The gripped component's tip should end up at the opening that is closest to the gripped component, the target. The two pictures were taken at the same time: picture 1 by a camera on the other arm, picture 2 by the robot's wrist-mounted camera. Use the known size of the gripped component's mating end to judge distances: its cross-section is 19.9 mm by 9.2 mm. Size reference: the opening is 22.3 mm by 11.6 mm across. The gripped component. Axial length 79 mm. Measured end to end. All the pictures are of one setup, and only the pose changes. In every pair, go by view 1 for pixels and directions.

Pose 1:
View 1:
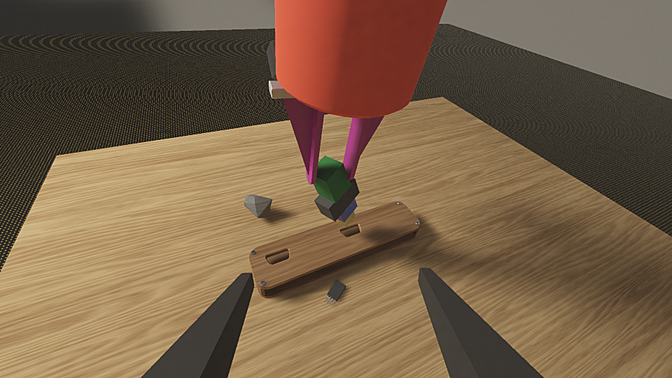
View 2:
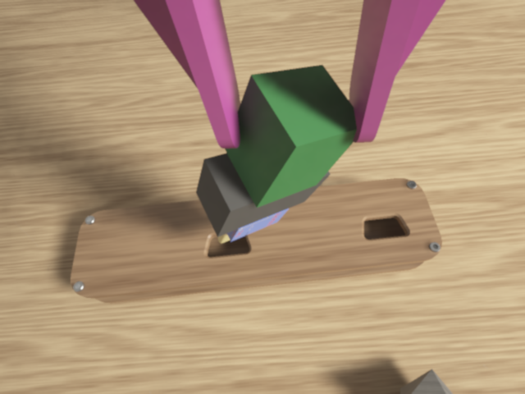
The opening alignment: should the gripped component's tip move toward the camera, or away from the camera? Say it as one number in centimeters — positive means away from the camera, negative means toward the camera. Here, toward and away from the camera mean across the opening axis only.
+0.4
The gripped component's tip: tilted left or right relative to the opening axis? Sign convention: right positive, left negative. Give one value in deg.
+17
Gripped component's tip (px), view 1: (347, 219)
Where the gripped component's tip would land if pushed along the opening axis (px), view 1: (346, 232)
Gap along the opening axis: 2.1 cm

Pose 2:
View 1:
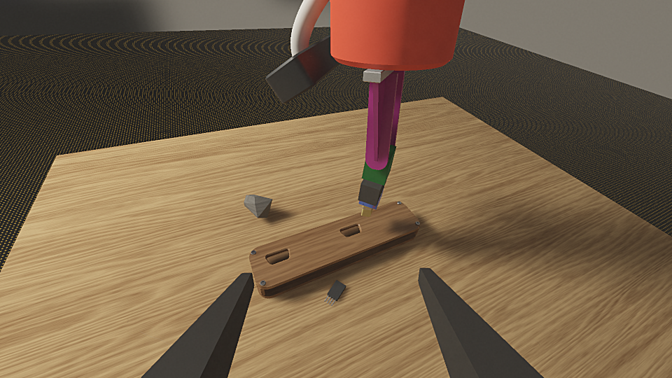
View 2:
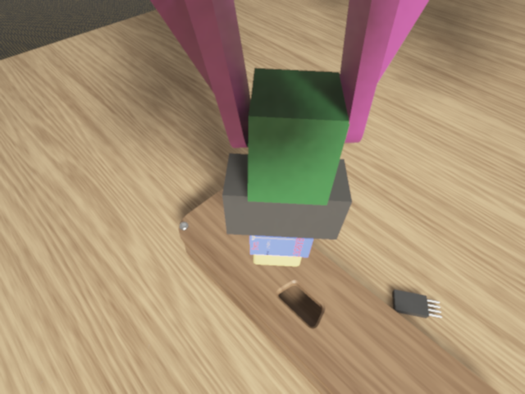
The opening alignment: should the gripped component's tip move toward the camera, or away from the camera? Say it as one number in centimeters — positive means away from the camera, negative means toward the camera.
-1.1
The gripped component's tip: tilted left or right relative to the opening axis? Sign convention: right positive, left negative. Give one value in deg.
-1
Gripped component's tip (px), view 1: (367, 210)
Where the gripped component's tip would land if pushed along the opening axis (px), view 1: (365, 225)
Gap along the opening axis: 2.3 cm
